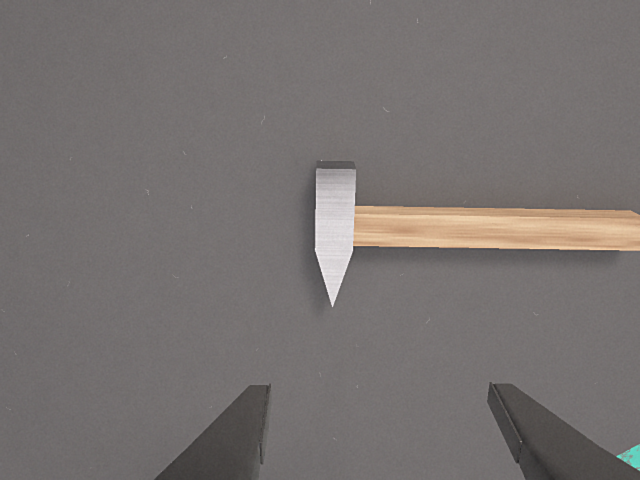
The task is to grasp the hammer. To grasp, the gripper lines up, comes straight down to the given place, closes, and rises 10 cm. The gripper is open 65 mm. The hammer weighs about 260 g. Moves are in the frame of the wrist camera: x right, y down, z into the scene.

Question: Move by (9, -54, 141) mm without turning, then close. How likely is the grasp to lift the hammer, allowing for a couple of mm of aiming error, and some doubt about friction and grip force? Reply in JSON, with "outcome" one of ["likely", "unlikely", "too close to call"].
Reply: {"outcome": "unlikely"}

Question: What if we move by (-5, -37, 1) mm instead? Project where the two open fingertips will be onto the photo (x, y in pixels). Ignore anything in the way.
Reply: (256, 270) and (470, 269)

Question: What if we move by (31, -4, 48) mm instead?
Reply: (361, 345) and (525, 344)
